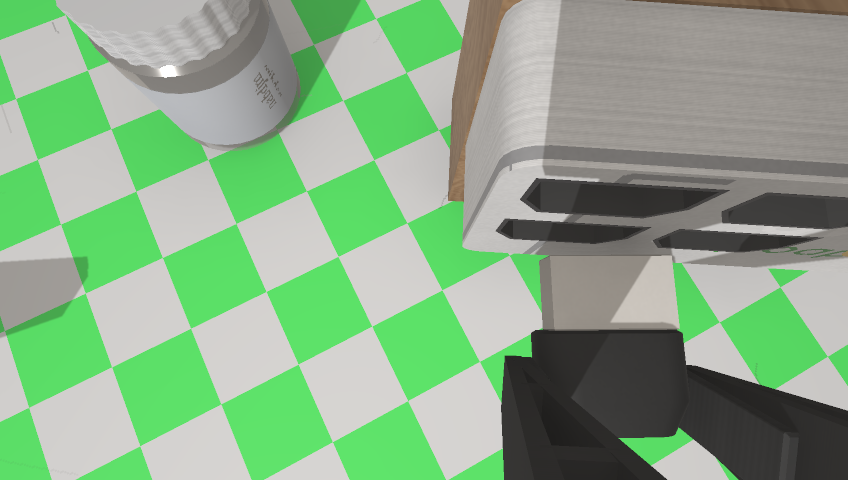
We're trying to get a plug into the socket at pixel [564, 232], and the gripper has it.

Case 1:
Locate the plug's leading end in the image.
(597,259)
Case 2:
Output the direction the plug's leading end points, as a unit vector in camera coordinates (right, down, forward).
[-0.01, -0.98, 0.19]
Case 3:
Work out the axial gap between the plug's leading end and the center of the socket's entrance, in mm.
4
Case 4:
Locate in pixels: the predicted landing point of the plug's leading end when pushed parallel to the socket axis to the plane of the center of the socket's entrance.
(597,242)
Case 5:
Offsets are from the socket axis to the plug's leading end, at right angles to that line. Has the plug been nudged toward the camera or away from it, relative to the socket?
Away from it
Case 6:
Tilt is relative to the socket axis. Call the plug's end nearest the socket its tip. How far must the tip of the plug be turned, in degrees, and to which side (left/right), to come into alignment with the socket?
2 degrees, right
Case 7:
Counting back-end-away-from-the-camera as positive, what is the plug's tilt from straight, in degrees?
3 degrees
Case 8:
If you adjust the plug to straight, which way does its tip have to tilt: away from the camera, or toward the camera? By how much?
Away from the camera, 3 degrees
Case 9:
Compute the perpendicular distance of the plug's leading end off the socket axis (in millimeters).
11
